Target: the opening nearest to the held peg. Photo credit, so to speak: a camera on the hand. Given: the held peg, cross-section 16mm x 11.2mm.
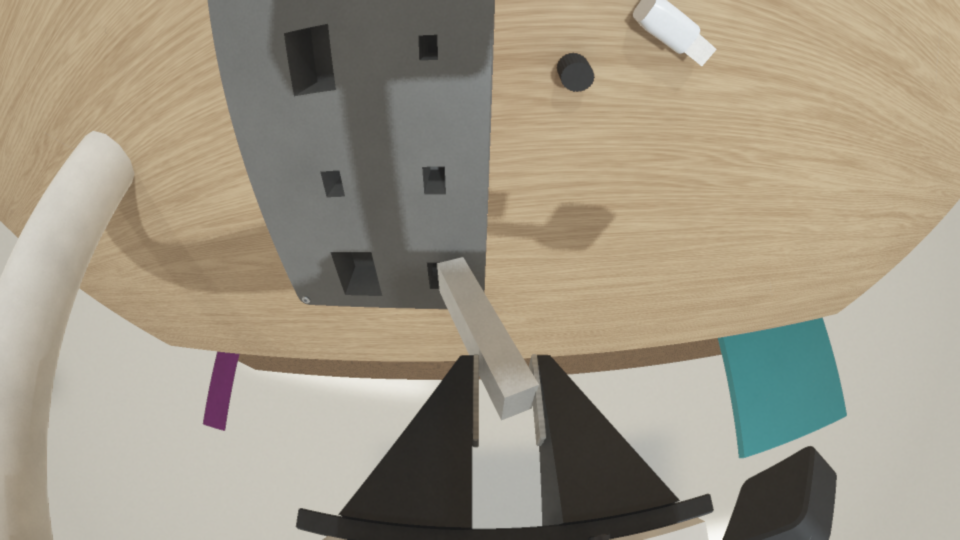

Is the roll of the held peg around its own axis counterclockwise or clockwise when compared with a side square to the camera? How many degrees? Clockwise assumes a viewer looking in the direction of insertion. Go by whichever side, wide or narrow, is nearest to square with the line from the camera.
17.7 degrees clockwise
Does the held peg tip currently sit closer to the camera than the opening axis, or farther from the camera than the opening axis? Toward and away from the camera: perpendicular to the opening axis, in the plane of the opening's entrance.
closer
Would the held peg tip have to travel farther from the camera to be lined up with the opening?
yes
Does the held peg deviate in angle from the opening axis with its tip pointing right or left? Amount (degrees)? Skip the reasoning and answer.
21.5 degrees left
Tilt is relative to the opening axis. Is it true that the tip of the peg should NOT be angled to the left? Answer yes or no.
yes
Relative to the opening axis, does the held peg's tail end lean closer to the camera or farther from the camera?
closer
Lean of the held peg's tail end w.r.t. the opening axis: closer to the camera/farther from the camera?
closer
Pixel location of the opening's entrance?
[441, 276]
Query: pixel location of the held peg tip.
[451, 274]
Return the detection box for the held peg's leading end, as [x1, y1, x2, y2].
[437, 257, 463, 291]
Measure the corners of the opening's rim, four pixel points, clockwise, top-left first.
[426, 262], [453, 262], [454, 289], [429, 288]
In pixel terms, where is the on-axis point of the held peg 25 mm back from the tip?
[472, 316]
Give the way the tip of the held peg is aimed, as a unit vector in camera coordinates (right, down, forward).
[-0.38, -0.61, 0.70]
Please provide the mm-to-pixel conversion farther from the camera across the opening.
1.6
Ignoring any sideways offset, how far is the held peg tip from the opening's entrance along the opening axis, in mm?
5 mm
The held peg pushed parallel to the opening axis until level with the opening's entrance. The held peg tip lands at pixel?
[451, 266]
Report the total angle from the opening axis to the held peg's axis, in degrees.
22.1
